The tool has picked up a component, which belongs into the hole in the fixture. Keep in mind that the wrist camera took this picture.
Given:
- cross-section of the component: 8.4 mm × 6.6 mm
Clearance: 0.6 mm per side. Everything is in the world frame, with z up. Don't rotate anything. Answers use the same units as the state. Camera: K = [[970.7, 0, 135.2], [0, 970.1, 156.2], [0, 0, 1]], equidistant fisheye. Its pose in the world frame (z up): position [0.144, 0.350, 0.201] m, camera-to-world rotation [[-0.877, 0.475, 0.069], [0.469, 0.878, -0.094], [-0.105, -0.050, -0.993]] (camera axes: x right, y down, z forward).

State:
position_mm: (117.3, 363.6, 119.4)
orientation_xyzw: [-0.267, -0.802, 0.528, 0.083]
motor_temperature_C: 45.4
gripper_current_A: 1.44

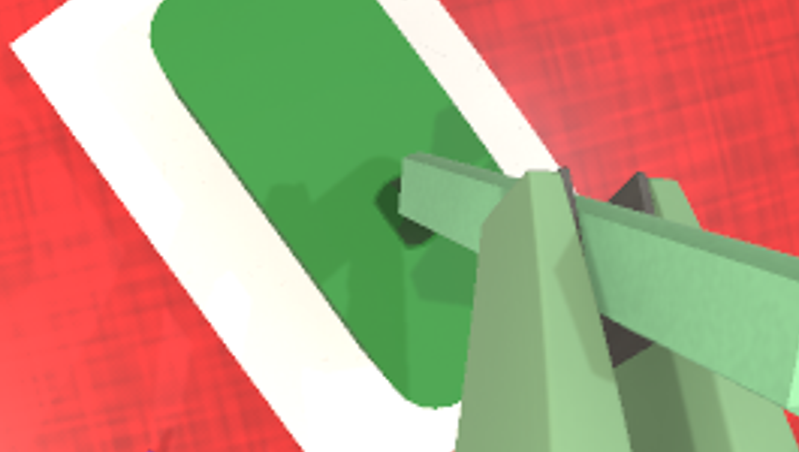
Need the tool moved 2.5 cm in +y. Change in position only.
(0.0, 25.0, 0.0)
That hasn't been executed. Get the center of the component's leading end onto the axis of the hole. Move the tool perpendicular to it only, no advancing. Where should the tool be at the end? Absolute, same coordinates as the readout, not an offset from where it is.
(118.2, 366.8, 119.4)
